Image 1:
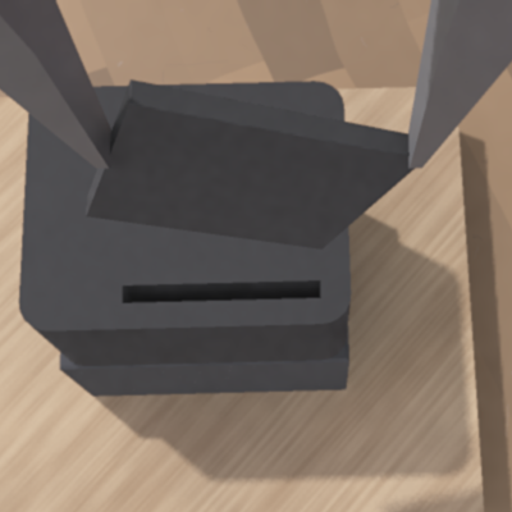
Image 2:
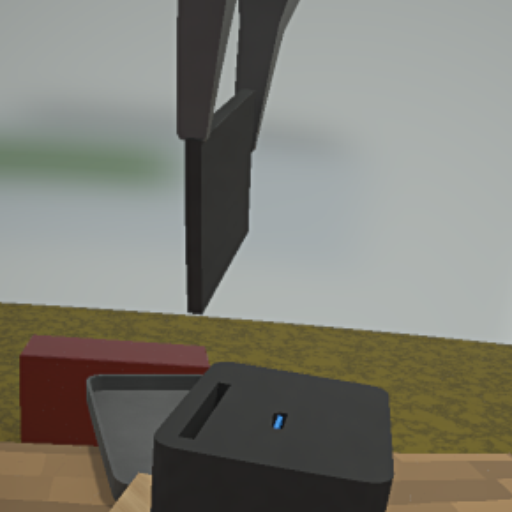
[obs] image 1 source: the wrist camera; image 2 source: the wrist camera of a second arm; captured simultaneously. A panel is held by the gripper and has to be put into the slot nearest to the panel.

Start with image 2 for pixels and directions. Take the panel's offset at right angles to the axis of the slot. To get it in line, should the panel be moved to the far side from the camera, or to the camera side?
To the far side from the camera, 2 mm.
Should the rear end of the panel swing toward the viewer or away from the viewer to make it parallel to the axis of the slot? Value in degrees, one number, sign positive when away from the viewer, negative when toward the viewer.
21
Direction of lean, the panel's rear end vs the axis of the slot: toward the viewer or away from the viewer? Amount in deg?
Toward, 21°
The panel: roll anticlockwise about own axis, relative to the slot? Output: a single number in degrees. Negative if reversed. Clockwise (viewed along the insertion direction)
-2
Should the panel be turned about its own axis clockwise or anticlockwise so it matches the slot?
Anticlockwise
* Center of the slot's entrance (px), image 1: [221, 291]
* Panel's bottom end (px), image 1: [209, 224]
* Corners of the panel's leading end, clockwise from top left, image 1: [87, 197], [321, 231], [321, 249], [85, 216]
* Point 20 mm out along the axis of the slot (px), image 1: [212, 266]
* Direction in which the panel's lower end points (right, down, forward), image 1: [-0.37, 0.20, 0.91]
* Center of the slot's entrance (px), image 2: [207, 407]
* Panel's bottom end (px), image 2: [220, 268]
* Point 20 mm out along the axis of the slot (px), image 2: [213, 350]
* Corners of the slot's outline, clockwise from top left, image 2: [218, 382], [231, 384], [194, 439], [177, 436]
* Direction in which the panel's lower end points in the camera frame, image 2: [-0.09, 0.76, 0.64]
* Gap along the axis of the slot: 48 mm
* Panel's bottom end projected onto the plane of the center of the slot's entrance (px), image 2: [205, 410]
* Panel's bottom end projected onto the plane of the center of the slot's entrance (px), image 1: [230, 291]
